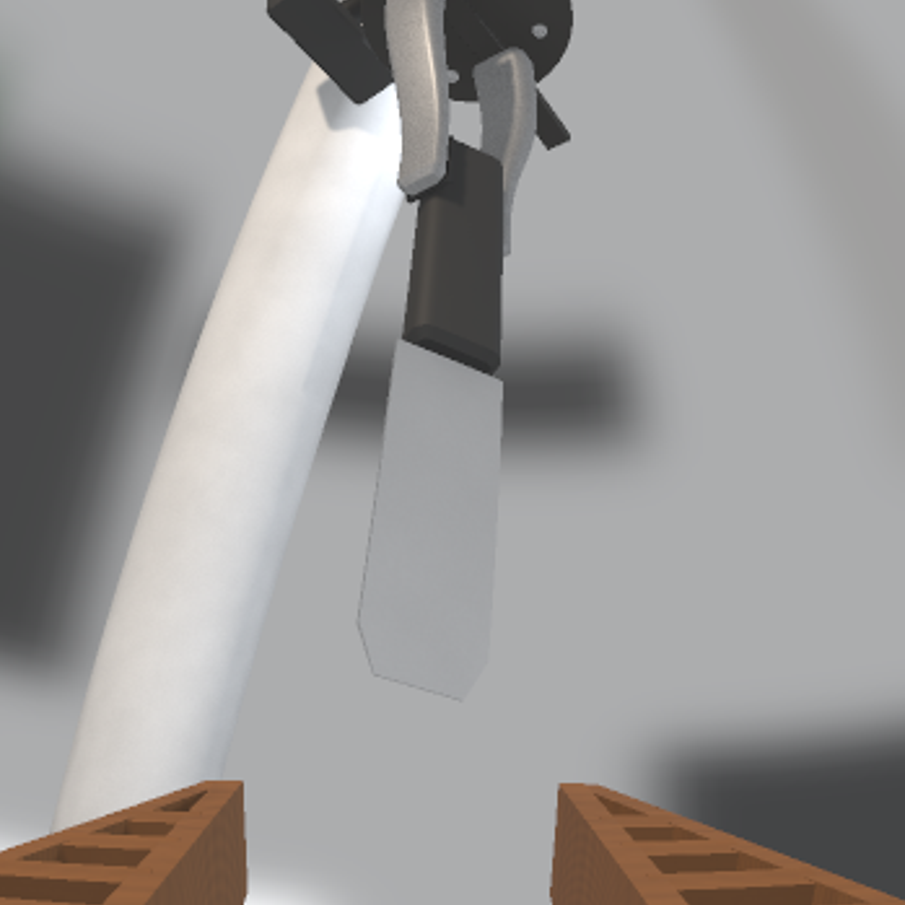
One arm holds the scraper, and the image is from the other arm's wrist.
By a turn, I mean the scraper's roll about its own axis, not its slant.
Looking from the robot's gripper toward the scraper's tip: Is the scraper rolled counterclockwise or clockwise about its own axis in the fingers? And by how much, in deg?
Clockwise, 29°

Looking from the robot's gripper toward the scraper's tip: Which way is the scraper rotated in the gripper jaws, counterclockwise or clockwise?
Clockwise
